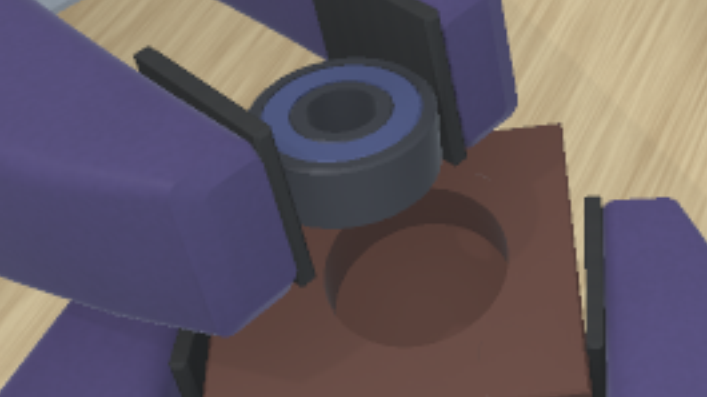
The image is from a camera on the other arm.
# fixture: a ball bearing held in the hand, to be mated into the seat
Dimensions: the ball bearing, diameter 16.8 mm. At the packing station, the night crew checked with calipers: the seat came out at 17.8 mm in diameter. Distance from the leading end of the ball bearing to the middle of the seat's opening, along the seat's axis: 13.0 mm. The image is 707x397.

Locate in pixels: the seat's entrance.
[416, 263]
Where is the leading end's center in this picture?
[348, 165]
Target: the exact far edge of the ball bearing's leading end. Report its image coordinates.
[333, 112]
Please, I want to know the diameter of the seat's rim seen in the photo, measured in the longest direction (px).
188 px
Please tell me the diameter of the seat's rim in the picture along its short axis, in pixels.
154 px
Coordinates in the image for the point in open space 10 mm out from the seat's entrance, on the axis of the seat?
[401, 201]
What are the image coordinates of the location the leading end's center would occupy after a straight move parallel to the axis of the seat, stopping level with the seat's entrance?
[371, 247]
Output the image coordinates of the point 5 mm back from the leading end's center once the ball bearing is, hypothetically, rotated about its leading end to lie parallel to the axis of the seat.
[338, 130]
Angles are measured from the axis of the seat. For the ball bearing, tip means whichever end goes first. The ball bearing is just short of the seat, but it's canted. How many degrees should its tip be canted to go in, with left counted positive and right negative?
-6.2°
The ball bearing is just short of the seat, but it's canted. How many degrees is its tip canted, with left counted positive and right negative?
+6.2°
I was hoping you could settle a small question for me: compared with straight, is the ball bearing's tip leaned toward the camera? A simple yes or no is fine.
Yes
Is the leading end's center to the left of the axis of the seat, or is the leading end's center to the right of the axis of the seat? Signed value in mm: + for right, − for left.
-3.7
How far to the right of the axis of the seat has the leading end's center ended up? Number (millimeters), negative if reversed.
-3.7
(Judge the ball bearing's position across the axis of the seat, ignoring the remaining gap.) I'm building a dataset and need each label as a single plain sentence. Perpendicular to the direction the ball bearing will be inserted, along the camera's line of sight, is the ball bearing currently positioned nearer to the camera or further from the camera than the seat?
It is positioned further from the camera.
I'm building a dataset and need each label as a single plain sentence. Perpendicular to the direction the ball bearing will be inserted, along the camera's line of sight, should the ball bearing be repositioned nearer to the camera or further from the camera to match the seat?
It should be repositioned nearer to the camera.
